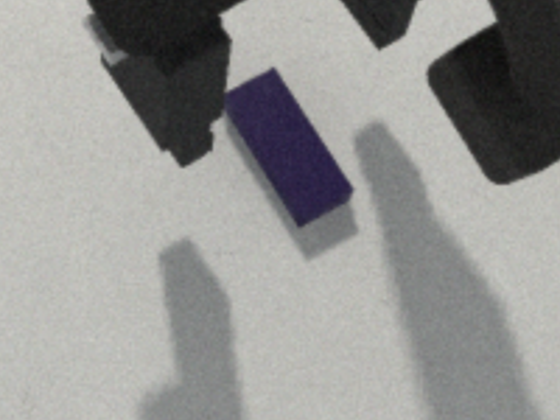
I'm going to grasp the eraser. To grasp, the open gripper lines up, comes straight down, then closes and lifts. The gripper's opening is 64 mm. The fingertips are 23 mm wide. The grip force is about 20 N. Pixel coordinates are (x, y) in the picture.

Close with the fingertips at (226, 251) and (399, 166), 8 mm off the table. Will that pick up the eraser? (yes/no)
yes
